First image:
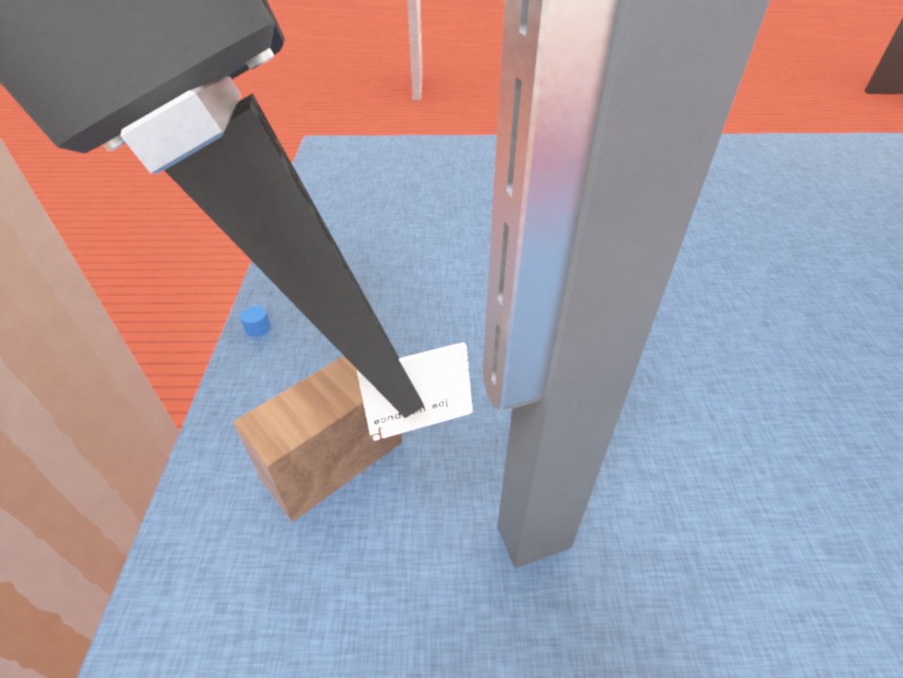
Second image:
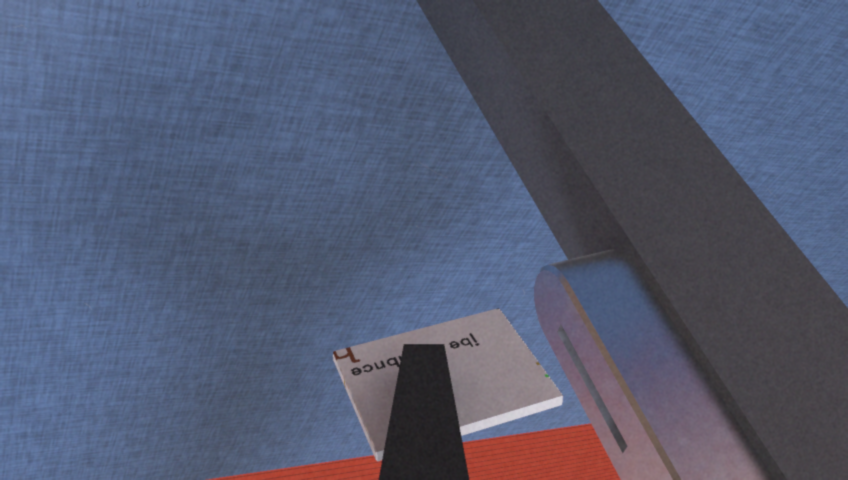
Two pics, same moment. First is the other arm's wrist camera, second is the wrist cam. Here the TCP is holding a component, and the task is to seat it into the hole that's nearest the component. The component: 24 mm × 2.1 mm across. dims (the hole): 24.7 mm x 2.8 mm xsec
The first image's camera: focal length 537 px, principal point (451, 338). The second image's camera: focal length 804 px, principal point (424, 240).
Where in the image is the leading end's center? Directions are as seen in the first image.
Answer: (468, 378)

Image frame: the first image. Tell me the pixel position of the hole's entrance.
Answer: (495, 355)

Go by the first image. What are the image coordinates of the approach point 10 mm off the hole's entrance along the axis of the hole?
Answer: (463, 363)

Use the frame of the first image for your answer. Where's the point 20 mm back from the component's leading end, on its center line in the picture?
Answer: (404, 395)

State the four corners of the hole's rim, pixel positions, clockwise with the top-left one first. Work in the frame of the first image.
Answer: (496, 321), (500, 327), (495, 385), (491, 379)

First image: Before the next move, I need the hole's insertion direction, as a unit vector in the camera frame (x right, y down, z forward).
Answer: [0.95, -0.23, 0.23]

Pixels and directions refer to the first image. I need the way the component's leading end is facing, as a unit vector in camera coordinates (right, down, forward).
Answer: [0.94, -0.23, 0.24]

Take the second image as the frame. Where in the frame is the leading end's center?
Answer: (529, 353)

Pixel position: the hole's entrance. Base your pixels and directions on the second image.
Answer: (590, 385)

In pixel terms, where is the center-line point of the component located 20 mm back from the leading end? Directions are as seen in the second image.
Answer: (421, 383)

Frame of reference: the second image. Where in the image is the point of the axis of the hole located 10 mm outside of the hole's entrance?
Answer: (538, 400)

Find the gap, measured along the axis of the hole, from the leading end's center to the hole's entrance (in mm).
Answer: 8.0

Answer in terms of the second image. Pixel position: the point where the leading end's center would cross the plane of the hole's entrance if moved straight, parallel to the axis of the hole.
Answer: (569, 342)

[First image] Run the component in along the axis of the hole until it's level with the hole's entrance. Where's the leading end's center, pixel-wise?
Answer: (492, 372)

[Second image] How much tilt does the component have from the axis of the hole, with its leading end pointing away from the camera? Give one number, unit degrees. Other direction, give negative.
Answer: 0

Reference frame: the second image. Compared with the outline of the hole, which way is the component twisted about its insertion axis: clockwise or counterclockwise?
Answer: It's twisted counterclockwise.

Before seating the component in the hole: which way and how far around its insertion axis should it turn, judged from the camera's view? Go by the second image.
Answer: clockwise 17°

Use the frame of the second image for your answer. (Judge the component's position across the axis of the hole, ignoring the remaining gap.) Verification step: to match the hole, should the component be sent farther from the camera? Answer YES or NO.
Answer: NO

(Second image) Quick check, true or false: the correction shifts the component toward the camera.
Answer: True
